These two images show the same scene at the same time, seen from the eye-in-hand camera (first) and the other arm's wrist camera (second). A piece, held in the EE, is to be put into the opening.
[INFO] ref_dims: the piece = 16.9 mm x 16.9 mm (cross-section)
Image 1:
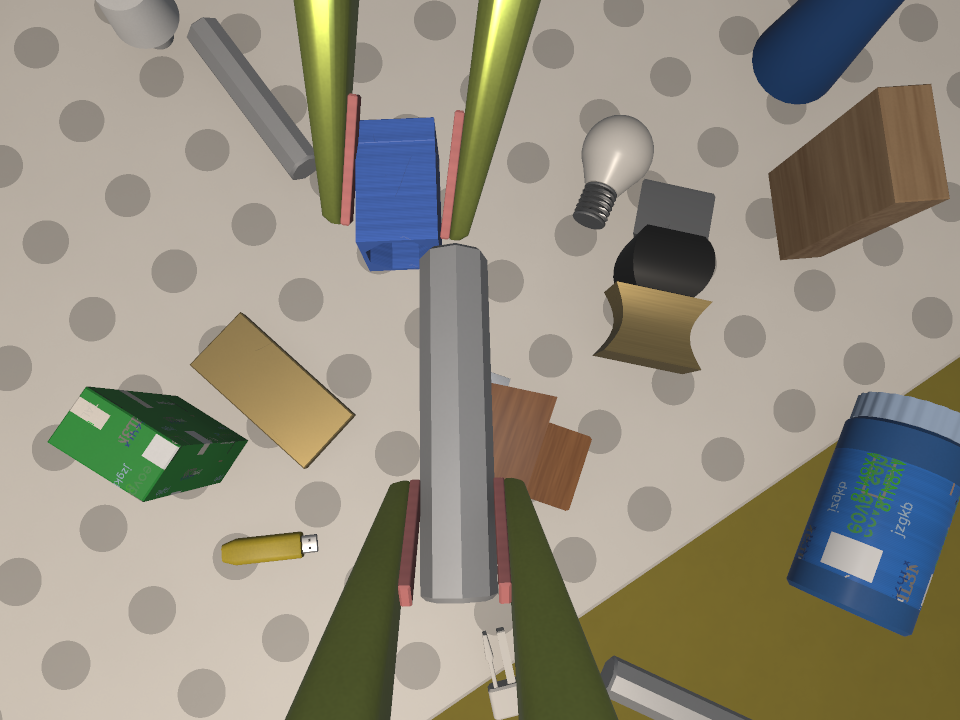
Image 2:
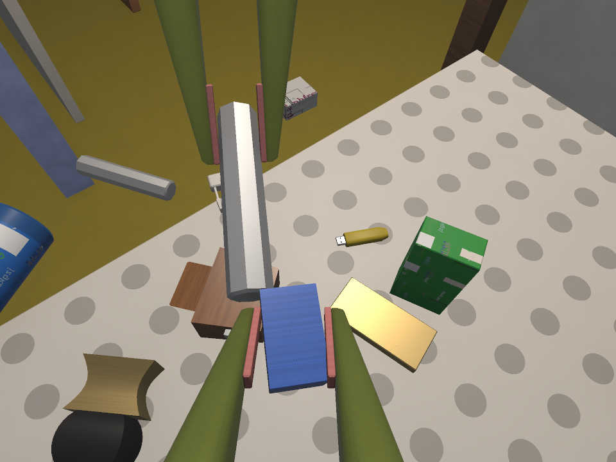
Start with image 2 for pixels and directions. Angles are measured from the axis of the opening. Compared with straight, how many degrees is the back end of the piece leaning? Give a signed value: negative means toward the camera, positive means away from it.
-3°
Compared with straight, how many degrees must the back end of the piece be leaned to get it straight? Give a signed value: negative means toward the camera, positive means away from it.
+3°
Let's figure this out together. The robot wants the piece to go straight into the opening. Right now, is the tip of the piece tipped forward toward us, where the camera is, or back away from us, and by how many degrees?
Back away from us, 3 degrees.
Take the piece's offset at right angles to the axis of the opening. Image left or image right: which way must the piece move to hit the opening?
Image right
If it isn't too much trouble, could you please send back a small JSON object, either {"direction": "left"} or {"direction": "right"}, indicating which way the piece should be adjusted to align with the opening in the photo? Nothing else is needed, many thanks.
{"direction": "right"}
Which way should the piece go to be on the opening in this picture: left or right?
right
